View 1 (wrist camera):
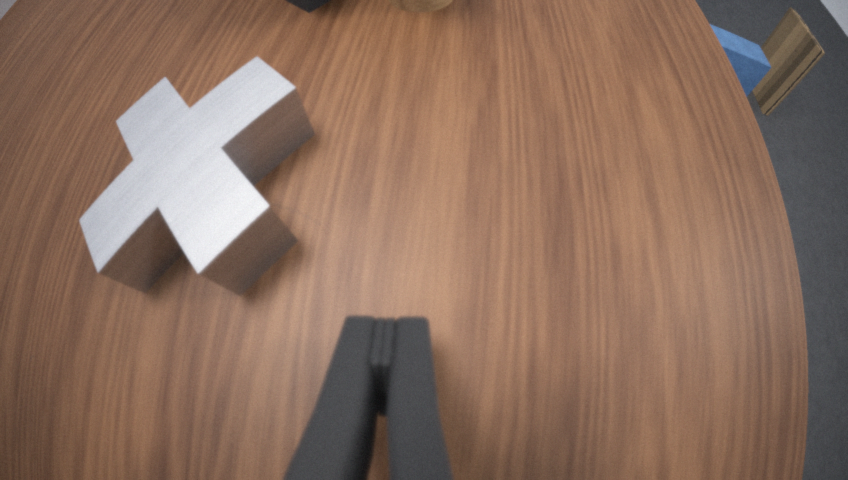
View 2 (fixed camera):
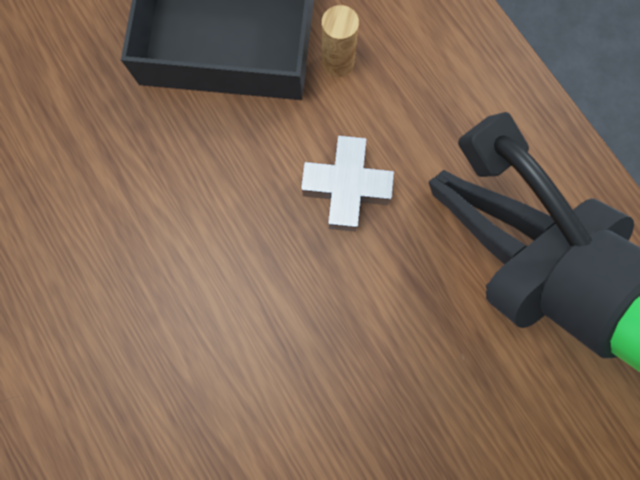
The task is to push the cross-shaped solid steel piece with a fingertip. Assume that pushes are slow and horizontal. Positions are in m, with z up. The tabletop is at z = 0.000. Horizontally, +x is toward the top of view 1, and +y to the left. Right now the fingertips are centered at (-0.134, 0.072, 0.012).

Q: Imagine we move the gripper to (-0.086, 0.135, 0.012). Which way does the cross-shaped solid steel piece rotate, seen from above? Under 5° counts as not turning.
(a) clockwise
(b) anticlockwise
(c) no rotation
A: c
